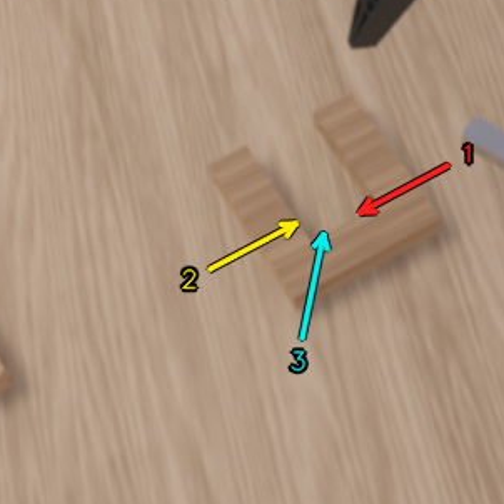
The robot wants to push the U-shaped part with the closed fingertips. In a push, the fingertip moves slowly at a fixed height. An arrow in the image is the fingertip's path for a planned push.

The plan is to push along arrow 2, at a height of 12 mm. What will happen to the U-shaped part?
It slides along with almost no turn.
